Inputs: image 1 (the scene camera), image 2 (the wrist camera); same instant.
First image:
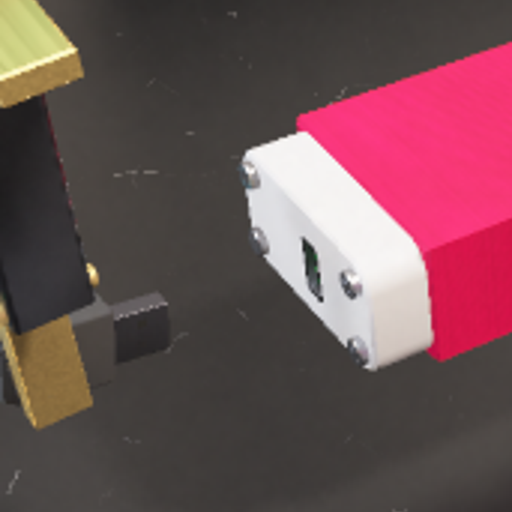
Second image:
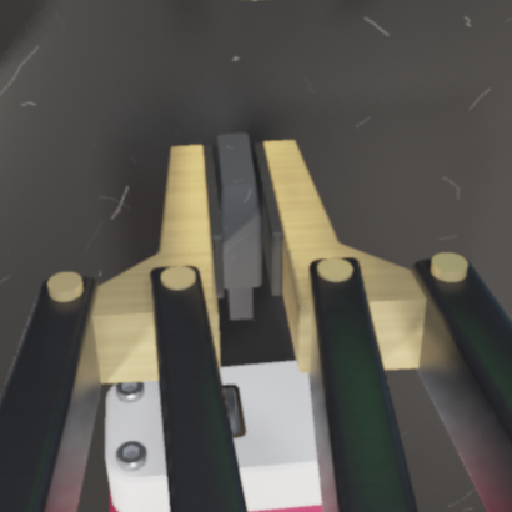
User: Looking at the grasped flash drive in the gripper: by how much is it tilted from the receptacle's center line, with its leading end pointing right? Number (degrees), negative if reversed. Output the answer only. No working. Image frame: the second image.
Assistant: 0

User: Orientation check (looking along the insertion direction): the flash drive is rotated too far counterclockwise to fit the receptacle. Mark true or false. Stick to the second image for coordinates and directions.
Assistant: False

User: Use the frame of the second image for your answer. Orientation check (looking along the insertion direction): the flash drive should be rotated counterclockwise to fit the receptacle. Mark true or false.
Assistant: True

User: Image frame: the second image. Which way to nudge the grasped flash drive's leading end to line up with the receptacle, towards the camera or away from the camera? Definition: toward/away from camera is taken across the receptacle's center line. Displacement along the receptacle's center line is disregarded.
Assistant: Towards

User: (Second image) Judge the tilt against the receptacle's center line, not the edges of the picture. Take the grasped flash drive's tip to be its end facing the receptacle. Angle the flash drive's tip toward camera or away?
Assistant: toward

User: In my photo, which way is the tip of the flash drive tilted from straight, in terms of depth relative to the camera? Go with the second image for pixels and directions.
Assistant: Away from the camera
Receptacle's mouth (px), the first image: (312, 269)
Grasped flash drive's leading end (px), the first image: (164, 319)
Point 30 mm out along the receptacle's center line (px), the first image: (177, 321)
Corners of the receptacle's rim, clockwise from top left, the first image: (303, 240), (315, 252), (320, 299), (309, 287)
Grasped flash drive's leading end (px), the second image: (239, 296)
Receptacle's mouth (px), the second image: (226, 410)
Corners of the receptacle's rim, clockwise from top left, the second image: (211, 389), (234, 387), (241, 433), (217, 435)
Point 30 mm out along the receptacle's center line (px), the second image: (222, 307)
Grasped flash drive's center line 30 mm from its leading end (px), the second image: (236, 179)
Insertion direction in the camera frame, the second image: [0.06, 0.83, 0.56]
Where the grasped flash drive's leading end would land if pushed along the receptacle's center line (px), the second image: (241, 404)
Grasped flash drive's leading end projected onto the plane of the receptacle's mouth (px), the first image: (305, 266)

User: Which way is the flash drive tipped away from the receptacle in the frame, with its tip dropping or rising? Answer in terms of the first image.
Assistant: dropping

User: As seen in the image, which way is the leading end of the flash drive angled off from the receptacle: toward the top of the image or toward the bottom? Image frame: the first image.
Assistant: bottom
